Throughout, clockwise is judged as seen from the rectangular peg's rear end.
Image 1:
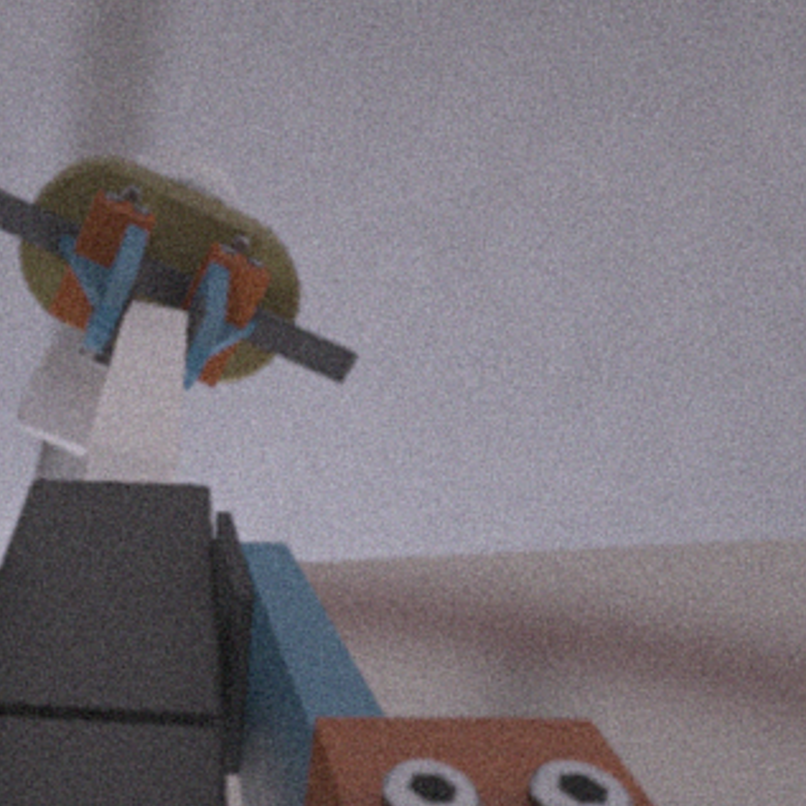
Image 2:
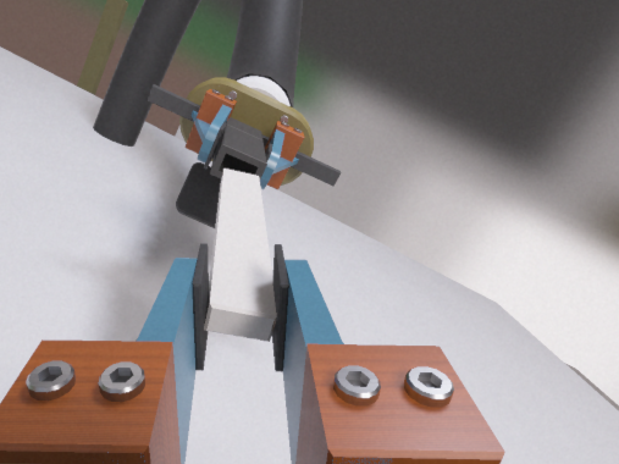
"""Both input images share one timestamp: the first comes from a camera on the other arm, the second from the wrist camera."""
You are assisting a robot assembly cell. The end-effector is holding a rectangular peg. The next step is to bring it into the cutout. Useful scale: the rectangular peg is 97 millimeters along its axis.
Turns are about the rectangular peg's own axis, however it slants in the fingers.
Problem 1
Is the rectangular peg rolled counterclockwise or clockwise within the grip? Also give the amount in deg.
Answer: clockwise, 12 degrees

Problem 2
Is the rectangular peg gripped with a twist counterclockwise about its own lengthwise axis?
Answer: no

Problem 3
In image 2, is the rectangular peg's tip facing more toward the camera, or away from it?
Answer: away
